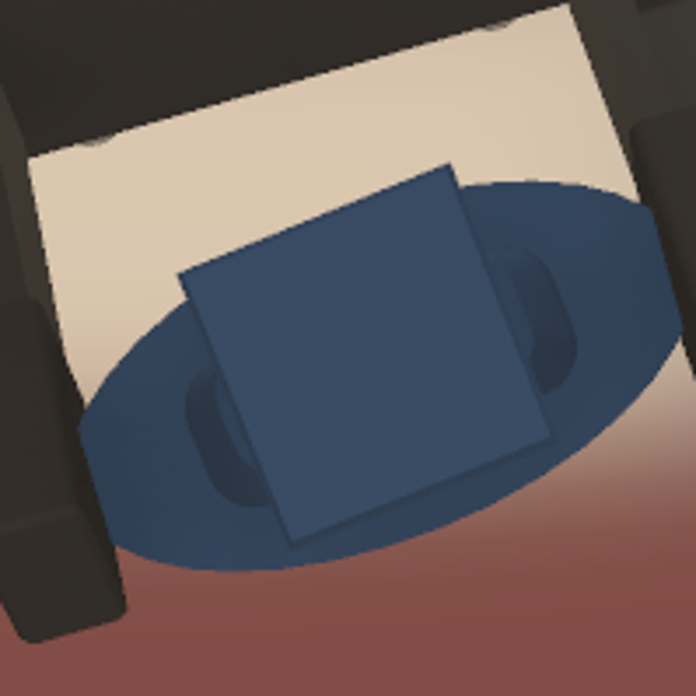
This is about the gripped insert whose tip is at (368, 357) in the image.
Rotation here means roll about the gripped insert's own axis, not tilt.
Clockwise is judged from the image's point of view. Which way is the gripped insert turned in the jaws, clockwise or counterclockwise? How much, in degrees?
Counterclockwise, 5.9°
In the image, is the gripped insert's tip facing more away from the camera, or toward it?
Toward
